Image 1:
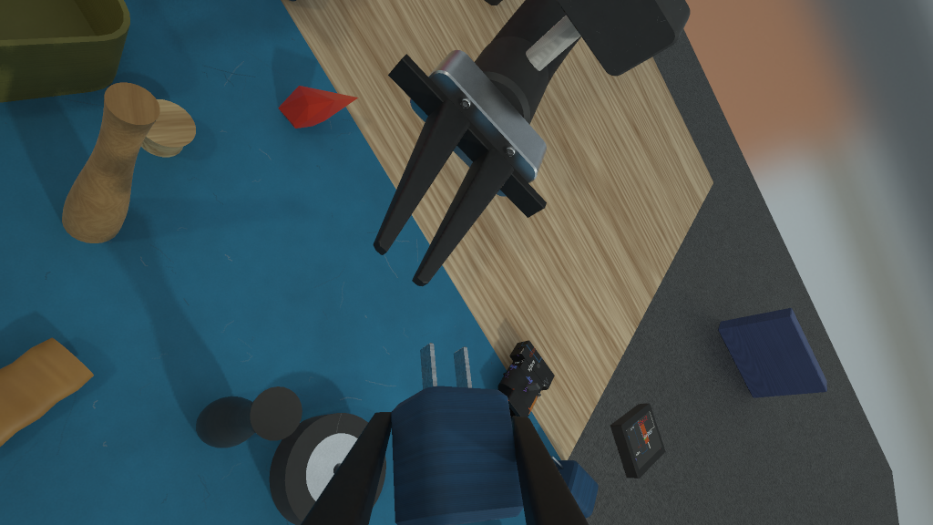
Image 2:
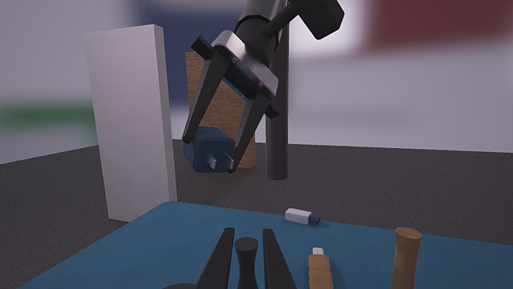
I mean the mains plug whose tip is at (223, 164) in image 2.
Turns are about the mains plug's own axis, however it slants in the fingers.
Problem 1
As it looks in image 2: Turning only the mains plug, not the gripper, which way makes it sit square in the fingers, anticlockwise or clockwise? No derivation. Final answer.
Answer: clockwise

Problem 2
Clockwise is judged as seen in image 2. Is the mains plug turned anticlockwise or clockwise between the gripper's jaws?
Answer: anticlockwise

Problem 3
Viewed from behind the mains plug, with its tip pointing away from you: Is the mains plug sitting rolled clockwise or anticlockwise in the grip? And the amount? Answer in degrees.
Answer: clockwise, 31 degrees

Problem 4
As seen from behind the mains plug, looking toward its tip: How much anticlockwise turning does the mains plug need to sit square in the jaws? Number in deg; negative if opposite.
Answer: 31
